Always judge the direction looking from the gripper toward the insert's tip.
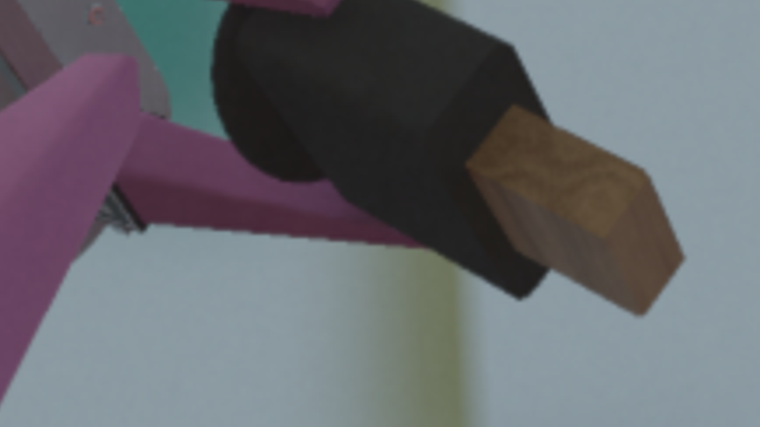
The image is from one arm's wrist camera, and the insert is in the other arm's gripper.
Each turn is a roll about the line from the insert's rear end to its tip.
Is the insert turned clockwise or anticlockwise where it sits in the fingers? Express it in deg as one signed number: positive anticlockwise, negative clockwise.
-8
